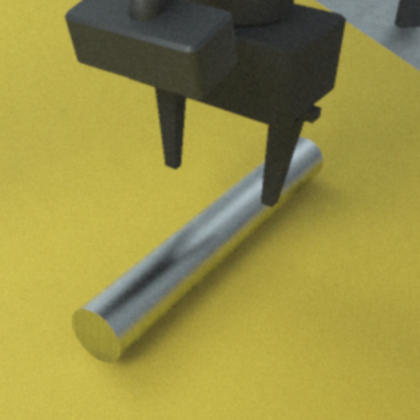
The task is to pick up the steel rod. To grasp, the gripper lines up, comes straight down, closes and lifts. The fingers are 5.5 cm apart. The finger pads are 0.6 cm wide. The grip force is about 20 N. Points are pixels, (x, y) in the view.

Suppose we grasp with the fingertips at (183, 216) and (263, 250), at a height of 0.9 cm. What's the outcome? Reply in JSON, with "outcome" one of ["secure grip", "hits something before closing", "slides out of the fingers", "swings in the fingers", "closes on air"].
{"outcome": "secure grip"}
